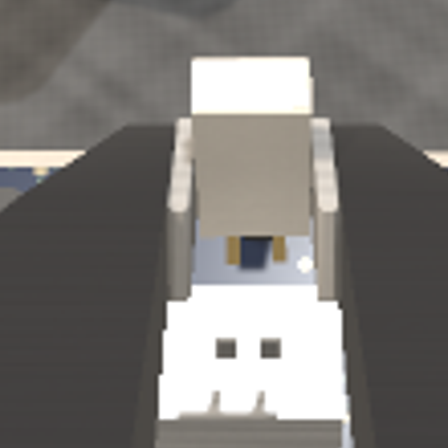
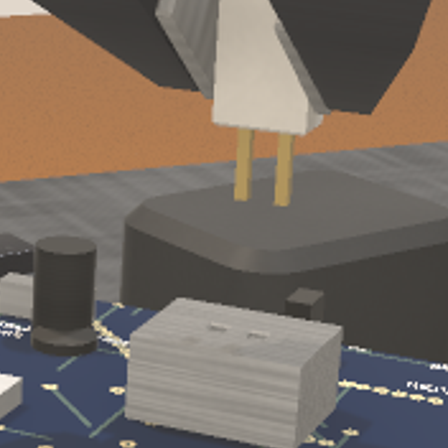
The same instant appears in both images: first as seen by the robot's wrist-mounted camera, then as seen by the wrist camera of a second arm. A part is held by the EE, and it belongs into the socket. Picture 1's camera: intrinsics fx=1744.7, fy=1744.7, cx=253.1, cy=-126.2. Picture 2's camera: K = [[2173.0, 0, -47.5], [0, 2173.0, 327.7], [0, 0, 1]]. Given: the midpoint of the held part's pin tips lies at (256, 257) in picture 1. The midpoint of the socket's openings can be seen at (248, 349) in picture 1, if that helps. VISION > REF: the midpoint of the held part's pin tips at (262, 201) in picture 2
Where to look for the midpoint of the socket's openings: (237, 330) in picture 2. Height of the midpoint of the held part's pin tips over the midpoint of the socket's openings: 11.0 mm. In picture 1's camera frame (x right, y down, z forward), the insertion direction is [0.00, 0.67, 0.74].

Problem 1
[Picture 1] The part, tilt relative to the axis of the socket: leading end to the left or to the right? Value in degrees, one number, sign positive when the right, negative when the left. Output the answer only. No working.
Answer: +1
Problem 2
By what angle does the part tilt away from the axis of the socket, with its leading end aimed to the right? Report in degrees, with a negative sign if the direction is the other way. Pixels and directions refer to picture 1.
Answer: +1
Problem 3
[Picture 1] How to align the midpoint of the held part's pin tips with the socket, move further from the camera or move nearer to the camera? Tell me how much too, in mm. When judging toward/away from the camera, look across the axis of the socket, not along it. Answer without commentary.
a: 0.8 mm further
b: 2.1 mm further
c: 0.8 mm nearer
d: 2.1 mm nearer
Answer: d
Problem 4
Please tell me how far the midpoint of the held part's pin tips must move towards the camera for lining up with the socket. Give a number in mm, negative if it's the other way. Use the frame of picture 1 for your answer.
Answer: +2.1
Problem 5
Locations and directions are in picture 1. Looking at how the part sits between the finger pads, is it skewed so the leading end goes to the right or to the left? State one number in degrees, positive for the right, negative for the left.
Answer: +1
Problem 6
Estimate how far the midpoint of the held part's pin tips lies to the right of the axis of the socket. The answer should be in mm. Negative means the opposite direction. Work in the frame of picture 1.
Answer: +0.6
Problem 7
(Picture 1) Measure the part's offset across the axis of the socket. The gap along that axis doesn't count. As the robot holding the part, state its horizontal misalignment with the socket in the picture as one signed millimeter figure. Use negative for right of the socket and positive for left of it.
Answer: -0.6 mm
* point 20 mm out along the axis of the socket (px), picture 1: (247, 219)
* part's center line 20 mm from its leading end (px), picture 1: (251, 105)
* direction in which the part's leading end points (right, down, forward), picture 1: [0.02, 0.68, 0.73]
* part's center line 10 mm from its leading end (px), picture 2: (269, 83)
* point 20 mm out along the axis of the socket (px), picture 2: (255, 99)
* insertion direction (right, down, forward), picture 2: [-0.03, 0.94, 0.34]
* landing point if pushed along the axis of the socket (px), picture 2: (252, 325)
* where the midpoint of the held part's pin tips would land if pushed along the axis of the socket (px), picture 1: (256, 325)
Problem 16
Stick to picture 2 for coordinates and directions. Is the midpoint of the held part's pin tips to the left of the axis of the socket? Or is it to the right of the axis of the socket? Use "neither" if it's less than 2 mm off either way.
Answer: neither
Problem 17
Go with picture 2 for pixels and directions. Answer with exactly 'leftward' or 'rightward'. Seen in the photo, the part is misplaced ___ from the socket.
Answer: rightward
